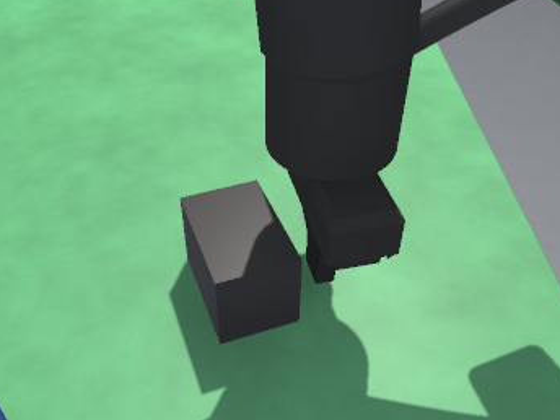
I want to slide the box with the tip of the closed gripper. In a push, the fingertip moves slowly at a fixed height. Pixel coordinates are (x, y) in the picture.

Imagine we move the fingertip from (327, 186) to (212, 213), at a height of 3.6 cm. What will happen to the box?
It slides, and turns counterclockwise by about 40° (seen from above).
